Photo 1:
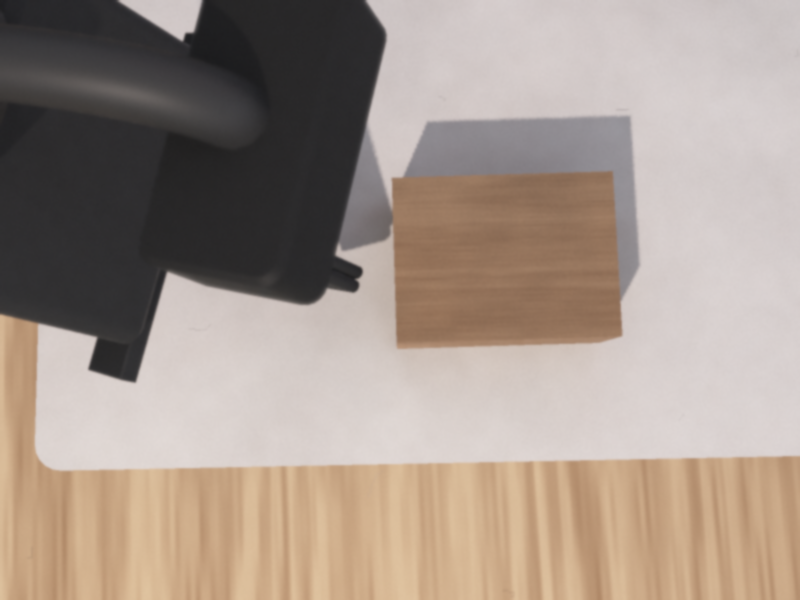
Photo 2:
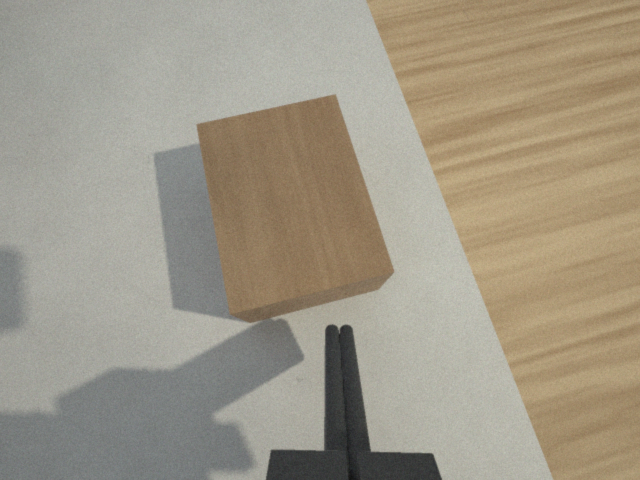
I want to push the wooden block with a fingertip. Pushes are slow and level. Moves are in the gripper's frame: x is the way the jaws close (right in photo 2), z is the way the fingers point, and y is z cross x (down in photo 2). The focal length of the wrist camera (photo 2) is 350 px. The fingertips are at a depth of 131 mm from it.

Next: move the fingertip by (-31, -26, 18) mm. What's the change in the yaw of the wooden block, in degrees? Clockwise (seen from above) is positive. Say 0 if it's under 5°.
21

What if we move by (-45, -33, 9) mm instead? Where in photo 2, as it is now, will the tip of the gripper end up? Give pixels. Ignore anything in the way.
(220, 251)

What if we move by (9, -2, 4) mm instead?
(361, 335)

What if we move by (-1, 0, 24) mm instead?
(332, 315)

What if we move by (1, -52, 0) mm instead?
(344, 210)
